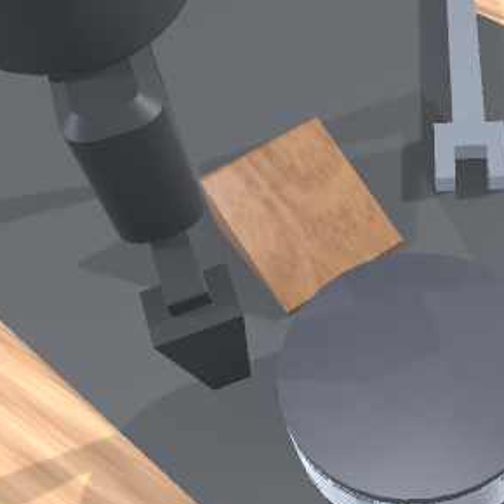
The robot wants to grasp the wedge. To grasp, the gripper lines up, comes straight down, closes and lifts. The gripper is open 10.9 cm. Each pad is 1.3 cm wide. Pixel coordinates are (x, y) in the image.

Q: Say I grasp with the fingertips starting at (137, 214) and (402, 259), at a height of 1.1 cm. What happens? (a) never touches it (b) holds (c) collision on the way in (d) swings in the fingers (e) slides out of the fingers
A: e
